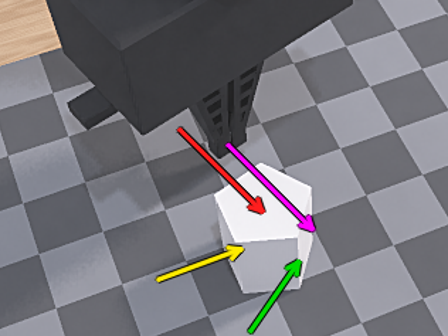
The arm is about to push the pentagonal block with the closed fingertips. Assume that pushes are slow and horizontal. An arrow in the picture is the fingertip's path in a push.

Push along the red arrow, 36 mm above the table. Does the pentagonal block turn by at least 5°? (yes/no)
no
